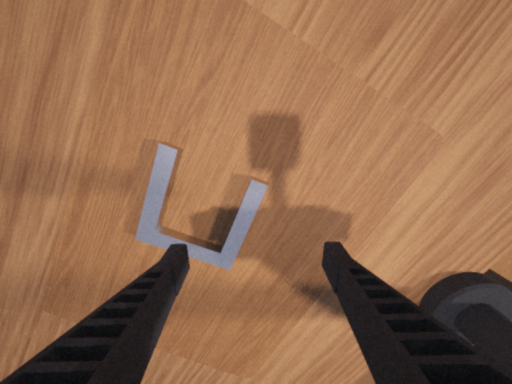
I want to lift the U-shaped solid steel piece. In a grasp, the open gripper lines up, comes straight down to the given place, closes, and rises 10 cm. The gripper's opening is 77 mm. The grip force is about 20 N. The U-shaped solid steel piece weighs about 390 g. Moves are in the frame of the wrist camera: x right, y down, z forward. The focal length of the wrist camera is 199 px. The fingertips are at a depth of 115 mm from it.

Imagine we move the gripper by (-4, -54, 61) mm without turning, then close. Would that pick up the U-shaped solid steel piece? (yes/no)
no

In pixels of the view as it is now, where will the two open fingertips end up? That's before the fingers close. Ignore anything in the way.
(208, 172) and (295, 171)

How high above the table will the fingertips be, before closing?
7 mm

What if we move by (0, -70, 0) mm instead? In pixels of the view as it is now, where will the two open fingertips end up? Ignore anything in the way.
(188, 134) and (322, 133)

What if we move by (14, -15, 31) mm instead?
(221, 221) and (327, 220)

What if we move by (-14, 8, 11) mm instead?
(173, 264) and (295, 262)

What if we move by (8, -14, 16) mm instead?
(208, 226) and (325, 224)
